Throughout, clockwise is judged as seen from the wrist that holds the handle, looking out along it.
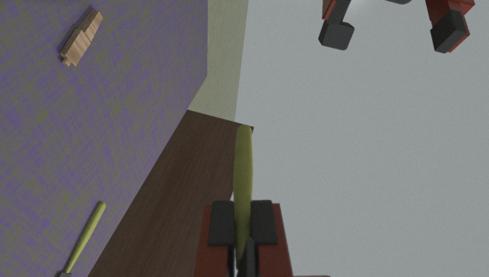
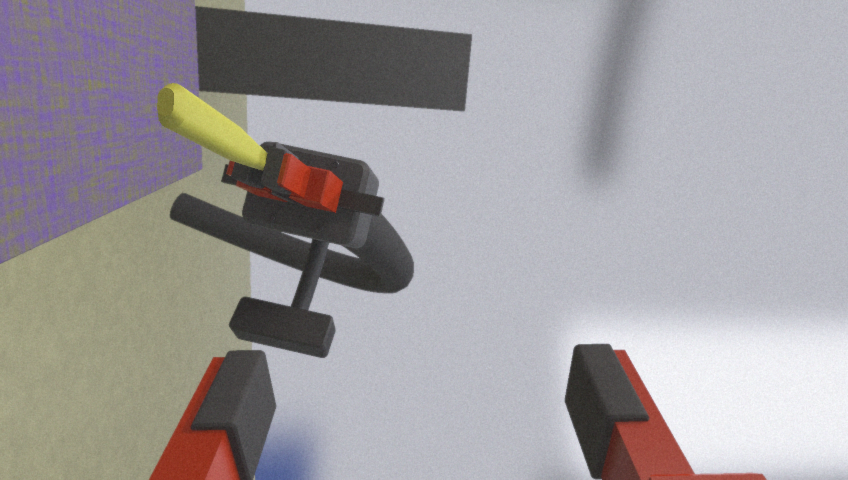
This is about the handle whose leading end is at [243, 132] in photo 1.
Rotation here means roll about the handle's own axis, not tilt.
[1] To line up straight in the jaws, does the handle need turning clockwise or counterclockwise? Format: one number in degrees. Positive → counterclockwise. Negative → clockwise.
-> 12
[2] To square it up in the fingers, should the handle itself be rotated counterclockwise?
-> Yes
